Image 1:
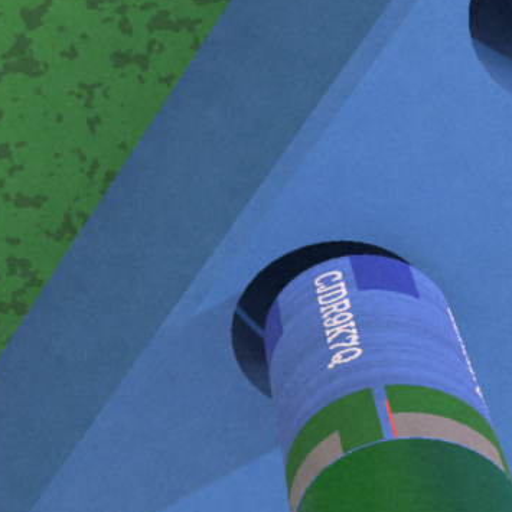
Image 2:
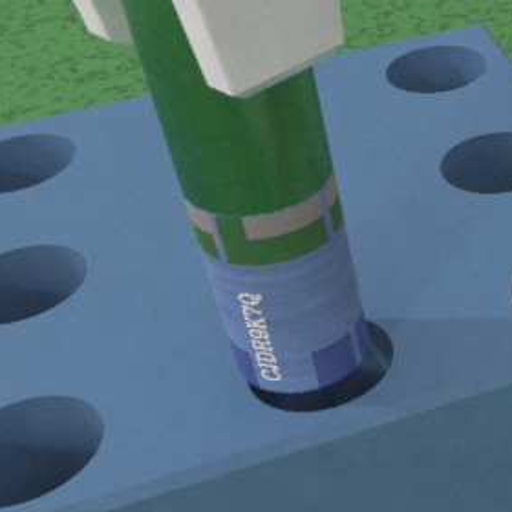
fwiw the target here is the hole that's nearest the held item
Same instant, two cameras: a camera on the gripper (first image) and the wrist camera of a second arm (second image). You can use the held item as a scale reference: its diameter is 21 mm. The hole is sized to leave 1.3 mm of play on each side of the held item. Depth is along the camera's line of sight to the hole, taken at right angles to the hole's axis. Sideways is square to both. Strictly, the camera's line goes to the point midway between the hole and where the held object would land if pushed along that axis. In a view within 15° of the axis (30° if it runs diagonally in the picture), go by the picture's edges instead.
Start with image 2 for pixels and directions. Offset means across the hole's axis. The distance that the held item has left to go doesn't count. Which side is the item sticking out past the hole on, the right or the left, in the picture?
left

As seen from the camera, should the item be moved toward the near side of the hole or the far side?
near

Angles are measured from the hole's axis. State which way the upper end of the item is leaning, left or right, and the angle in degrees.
Right, 2 degrees

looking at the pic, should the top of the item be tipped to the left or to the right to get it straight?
left
